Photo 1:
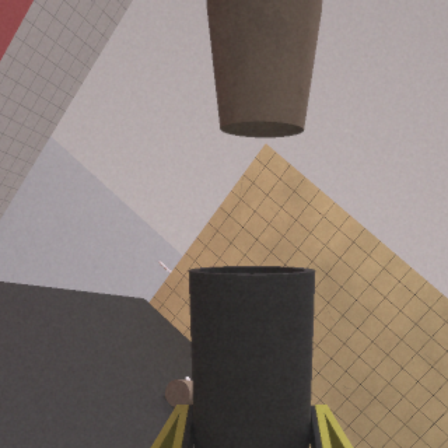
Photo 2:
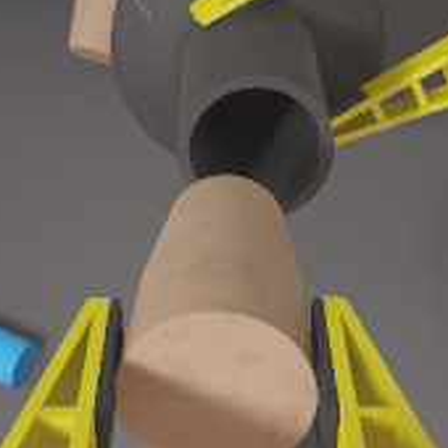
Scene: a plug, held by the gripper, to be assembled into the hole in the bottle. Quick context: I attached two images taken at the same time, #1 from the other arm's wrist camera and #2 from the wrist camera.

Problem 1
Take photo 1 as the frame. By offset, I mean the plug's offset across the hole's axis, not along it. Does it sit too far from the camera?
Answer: Yes.

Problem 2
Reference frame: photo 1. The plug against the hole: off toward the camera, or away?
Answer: away

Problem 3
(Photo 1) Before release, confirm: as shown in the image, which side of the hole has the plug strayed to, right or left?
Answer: Right

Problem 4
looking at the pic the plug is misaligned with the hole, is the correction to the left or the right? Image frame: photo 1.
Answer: to the left

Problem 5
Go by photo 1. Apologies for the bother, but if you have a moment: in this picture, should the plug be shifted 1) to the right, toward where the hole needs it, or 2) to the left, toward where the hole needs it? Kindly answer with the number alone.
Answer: 2

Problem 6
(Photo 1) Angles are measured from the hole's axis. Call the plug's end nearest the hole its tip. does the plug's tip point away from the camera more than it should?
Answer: no

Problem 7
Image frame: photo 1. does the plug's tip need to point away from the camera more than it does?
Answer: yes

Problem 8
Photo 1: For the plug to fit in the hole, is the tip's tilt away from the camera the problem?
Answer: No
